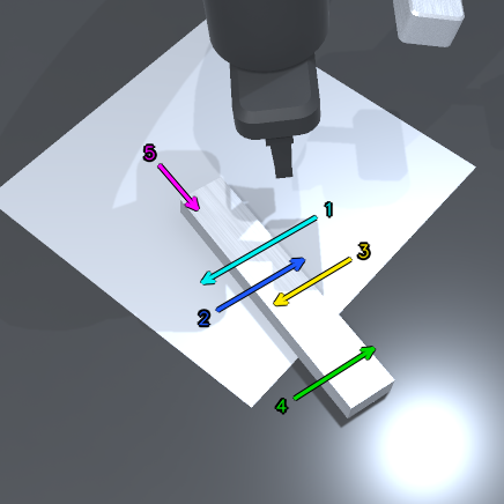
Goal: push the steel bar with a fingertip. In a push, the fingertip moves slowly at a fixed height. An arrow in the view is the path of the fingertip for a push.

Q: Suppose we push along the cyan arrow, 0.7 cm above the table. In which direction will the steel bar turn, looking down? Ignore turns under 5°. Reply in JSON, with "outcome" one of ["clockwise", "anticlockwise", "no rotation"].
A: {"outcome": "anticlockwise"}
